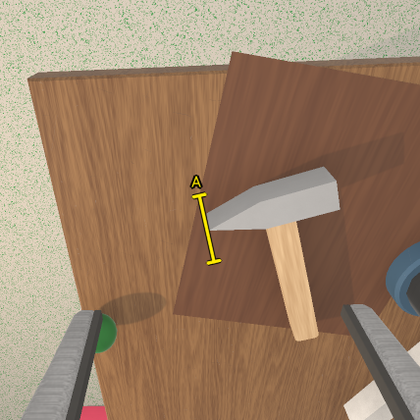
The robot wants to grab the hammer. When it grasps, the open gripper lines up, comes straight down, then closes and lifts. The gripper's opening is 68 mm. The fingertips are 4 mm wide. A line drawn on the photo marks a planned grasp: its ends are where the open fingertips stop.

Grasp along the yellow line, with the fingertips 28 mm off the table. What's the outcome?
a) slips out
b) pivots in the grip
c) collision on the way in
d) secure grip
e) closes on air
e
